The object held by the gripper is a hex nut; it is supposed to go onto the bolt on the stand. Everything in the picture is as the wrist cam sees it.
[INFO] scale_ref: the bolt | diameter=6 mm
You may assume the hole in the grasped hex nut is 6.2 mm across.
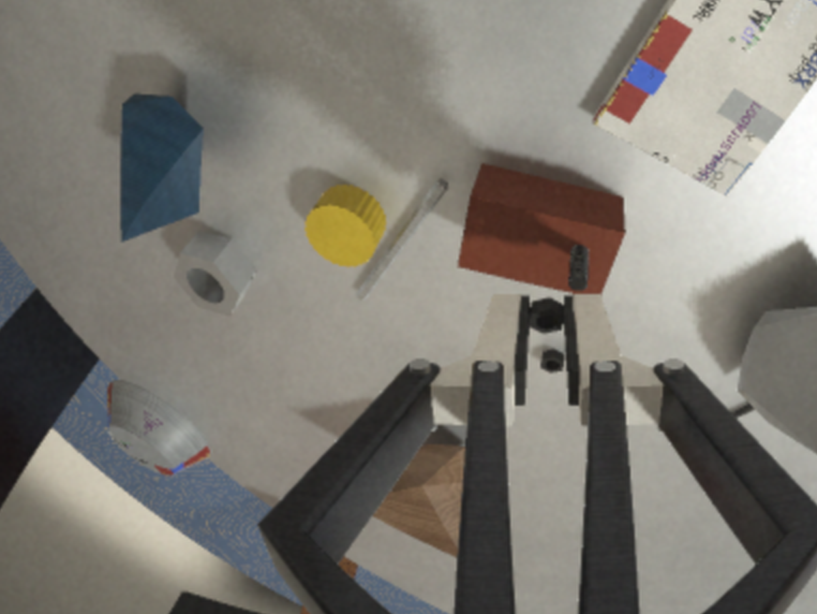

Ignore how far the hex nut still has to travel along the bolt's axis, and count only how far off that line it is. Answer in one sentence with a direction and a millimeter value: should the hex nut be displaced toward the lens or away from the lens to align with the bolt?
It should be displaced 3.4 mm toward the lens.
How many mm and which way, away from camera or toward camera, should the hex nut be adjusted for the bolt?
3.4 mm toward the camera.
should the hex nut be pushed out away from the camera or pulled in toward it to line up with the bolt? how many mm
pulled in toward the camera, 3.4 mm
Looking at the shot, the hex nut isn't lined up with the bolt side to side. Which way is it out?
Left
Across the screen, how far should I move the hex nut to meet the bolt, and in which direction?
8.6 mm to the right
